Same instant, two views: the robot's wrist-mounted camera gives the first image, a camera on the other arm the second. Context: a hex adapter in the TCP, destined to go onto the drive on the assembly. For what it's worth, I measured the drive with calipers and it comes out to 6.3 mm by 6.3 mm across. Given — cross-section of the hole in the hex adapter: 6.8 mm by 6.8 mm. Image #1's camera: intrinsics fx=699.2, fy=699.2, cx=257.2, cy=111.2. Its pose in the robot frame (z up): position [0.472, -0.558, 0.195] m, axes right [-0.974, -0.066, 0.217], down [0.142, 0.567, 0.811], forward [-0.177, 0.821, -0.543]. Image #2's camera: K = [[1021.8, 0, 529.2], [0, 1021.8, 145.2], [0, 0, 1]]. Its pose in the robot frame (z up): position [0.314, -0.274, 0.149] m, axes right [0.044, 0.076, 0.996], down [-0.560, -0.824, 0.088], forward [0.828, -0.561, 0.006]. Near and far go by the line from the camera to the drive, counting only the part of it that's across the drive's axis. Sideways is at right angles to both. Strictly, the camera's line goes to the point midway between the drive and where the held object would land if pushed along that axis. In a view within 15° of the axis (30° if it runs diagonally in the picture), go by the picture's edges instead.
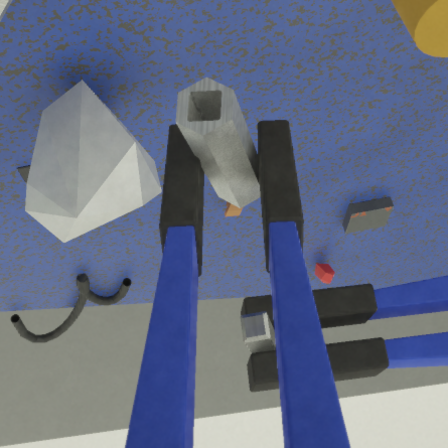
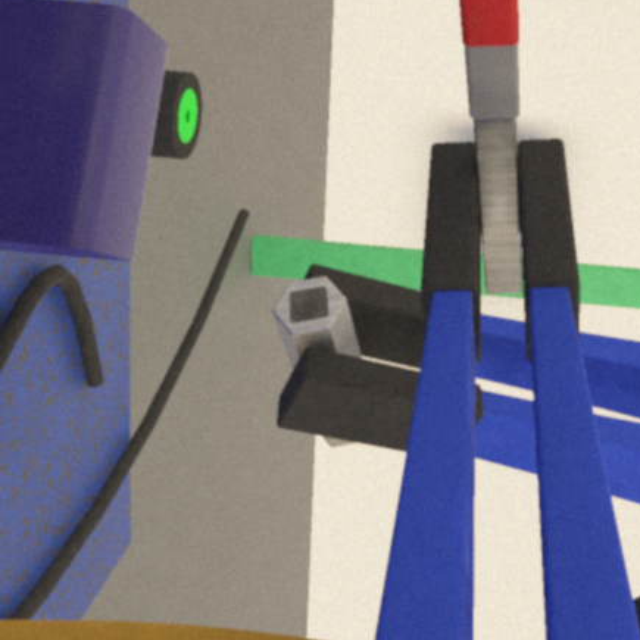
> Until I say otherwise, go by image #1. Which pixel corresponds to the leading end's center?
(241, 184)

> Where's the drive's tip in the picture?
(254, 326)

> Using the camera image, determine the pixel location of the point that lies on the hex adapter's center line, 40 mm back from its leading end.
(208, 113)

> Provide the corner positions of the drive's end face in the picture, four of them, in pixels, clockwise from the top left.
(242, 316), (264, 312), (267, 335), (245, 339)

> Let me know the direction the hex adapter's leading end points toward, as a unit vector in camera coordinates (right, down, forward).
[0.15, 0.45, 0.88]

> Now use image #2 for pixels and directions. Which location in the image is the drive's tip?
(503, 282)

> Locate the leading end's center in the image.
(308, 304)

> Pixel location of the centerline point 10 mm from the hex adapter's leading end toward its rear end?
(318, 334)

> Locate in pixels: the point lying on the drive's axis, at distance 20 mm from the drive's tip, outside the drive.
(507, 346)

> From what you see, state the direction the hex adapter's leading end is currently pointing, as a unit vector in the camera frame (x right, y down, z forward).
[-0.02, -0.67, -0.74]

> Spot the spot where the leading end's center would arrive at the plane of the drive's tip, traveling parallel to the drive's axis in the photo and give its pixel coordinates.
(306, 296)

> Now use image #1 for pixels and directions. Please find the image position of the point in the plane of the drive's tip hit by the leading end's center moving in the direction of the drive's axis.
(242, 187)

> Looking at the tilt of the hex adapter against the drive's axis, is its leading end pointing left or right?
Right

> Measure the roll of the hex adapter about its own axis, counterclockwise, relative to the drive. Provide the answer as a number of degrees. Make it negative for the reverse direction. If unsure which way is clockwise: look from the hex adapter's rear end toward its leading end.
-9.8

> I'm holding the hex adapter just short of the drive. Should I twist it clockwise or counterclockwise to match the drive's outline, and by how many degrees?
Counterclockwise, 9.8 degrees.

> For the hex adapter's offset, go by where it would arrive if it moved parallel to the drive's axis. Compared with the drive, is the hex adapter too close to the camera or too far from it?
Too far

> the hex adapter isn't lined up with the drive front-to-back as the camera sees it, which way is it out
back, away from the camera
